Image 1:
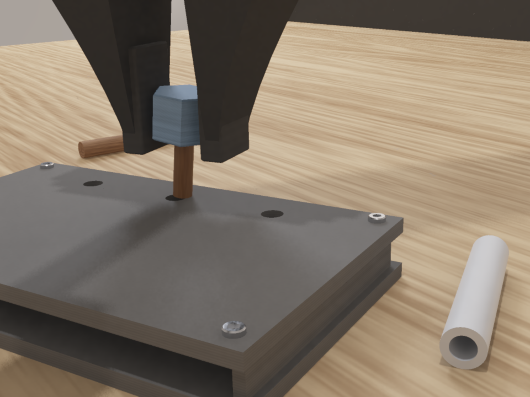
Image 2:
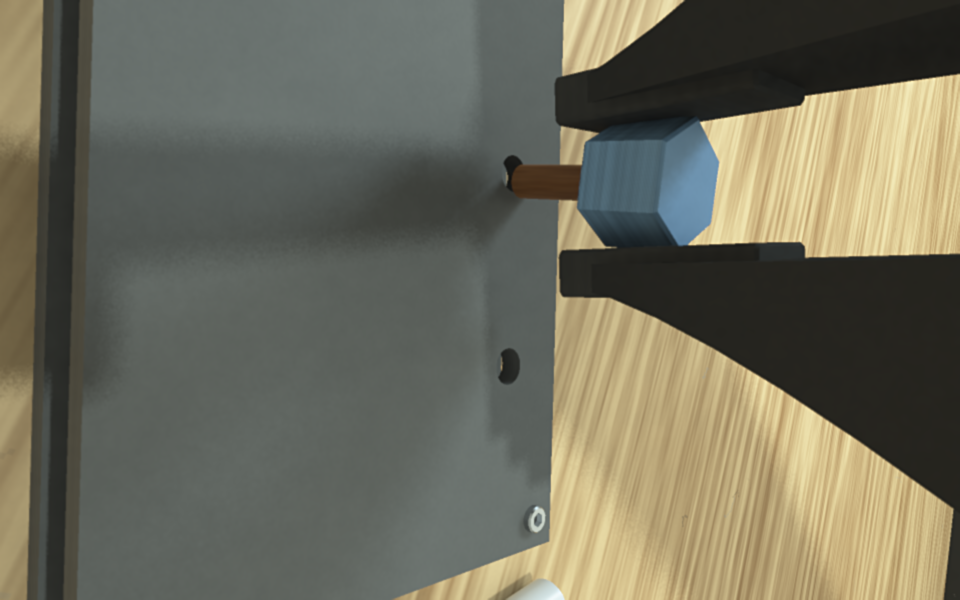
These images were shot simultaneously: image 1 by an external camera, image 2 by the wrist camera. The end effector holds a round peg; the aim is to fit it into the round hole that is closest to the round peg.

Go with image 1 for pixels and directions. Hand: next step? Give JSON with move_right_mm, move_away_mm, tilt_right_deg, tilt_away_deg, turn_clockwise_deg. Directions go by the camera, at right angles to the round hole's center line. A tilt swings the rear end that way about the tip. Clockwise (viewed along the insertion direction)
{"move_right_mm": -2.1, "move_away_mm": -0.8, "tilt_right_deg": -5, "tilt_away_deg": 4, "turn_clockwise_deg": 0}
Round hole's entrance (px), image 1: (175, 197)
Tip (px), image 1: (182, 194)
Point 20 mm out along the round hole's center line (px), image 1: (171, 133)
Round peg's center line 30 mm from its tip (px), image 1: (185, 98)
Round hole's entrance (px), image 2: (513, 173)
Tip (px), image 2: (522, 181)
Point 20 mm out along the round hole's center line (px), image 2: (612, 160)
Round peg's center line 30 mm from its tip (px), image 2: (677, 185)
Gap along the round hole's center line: 0.5 mm
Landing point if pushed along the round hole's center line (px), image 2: (520, 181)
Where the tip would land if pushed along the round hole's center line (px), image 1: (182, 196)
